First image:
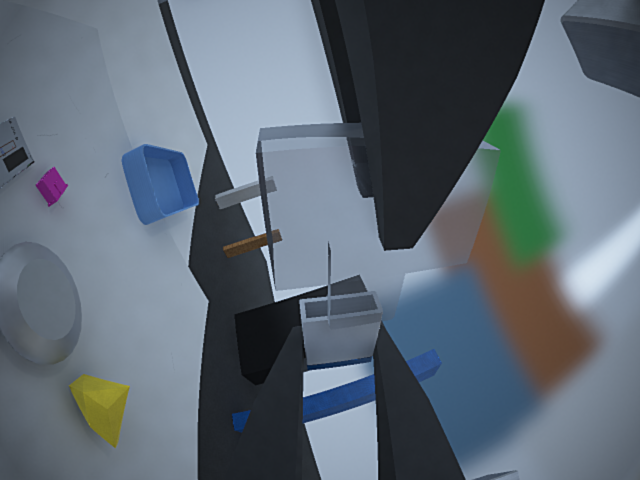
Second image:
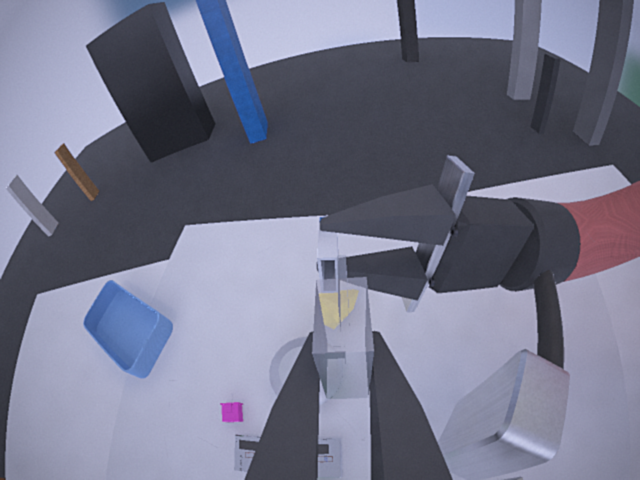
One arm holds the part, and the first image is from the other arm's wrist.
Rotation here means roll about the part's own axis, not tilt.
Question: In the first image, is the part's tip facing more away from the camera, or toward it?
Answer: Away
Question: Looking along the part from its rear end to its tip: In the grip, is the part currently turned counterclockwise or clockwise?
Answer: Counterclockwise
